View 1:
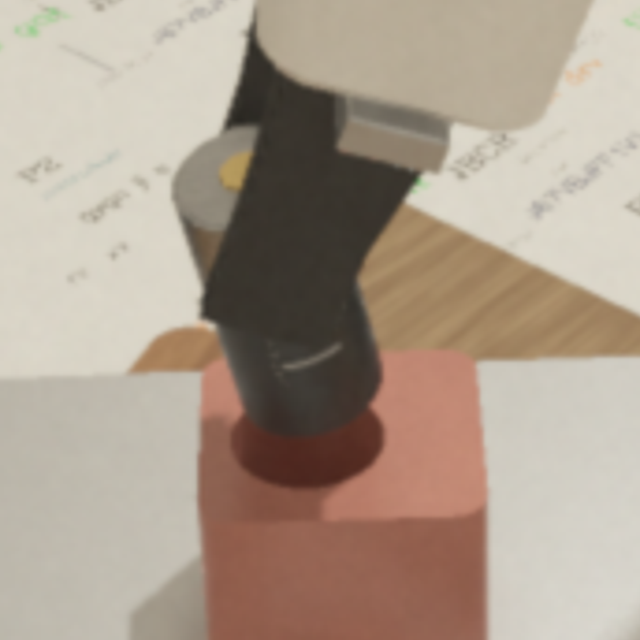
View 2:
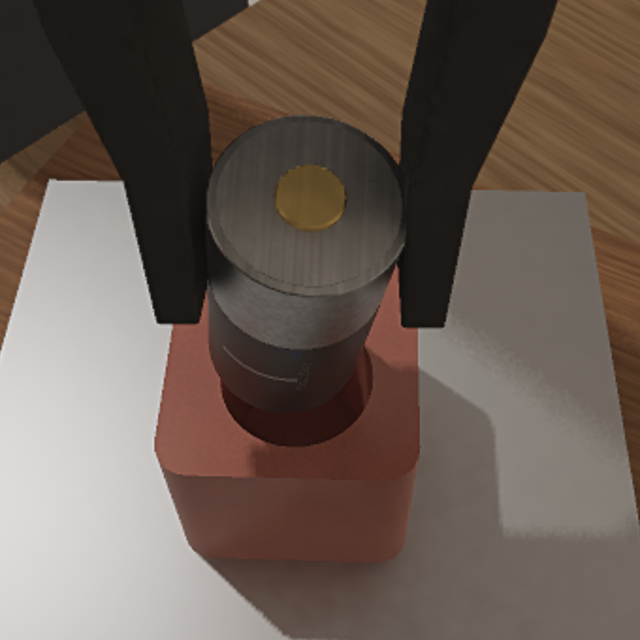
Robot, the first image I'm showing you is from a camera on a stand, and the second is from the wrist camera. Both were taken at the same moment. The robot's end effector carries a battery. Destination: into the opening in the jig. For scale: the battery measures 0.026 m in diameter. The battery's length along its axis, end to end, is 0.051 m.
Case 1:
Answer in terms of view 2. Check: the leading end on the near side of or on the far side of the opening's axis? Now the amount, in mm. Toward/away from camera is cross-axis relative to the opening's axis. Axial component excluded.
Far side, 1.3 mm

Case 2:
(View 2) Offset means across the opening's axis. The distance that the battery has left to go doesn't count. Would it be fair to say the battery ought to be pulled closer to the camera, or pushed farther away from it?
pulled

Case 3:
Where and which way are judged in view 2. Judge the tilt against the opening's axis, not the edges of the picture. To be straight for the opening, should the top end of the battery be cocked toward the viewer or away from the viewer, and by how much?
Away from the viewer, 11°

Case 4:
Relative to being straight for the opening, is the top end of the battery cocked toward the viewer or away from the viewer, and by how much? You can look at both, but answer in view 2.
Toward the viewer, 11°

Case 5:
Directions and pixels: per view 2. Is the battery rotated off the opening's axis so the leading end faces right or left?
Left

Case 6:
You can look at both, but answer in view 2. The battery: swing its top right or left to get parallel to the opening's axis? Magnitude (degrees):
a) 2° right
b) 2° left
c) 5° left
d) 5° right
c
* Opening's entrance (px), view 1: (307, 437)
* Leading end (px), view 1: (311, 383)
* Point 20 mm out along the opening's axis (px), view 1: (303, 348)
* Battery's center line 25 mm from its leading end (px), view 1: (280, 282)
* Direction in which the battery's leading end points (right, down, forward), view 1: [0.22, 0.75, 0.62]
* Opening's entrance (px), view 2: (296, 375)
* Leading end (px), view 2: (284, 339)
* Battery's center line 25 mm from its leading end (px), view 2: (295, 280)
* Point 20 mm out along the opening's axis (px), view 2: (292, 316)
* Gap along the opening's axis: 10.7 mm
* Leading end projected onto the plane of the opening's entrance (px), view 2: (287, 370)
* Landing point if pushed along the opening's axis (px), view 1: (314, 431)

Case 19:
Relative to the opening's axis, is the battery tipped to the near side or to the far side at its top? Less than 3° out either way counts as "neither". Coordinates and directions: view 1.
Near side

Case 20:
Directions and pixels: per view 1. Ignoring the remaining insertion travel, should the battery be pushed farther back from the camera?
No.

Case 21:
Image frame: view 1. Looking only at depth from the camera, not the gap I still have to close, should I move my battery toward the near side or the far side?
Toward the near side.
